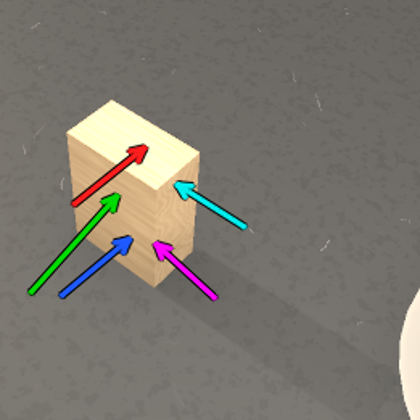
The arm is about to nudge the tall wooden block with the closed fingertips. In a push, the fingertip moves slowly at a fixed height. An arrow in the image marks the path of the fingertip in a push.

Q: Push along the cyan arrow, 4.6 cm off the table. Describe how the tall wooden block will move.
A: It slides, and turns counterclockwise by about 10° (seen from above).
